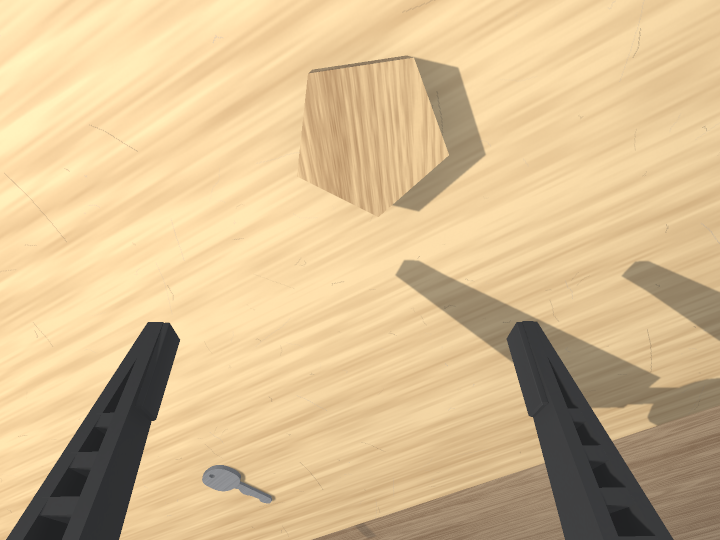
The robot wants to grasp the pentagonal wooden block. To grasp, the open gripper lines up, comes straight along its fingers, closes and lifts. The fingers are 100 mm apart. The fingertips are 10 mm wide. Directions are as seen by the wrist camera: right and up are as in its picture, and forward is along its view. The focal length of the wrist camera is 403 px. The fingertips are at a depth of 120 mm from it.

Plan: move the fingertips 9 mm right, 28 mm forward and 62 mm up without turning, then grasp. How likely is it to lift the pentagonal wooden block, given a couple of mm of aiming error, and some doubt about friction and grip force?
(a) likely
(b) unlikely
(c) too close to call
c

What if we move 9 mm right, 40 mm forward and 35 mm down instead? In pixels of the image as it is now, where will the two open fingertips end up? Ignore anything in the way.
[245, 402] and [495, 400]

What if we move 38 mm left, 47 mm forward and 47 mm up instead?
[135, 199] and [378, 201]
